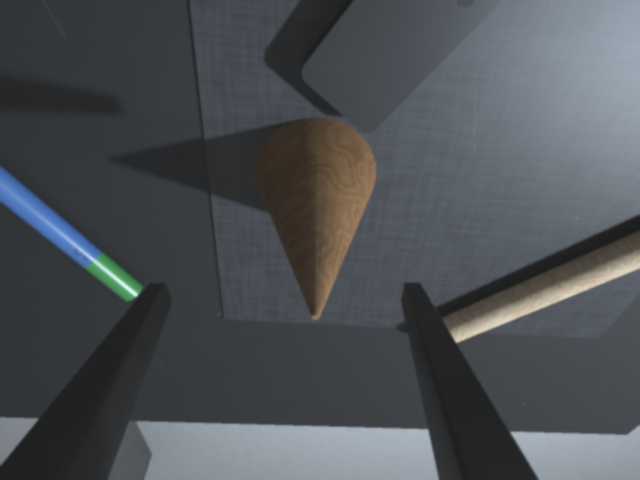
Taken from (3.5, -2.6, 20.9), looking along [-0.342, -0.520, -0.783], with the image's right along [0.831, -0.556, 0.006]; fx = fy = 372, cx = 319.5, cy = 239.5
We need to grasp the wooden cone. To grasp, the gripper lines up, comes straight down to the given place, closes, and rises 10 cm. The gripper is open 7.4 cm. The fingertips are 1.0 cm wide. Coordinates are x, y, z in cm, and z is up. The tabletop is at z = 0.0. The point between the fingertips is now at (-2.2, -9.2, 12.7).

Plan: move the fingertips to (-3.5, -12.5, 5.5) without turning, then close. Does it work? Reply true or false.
true

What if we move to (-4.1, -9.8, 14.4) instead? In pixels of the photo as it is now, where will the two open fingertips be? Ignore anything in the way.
(122, 366) and (363, 365)

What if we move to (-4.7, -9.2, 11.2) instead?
(135, 289) and (334, 288)

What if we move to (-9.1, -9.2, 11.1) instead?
(65, 328) and (243, 328)
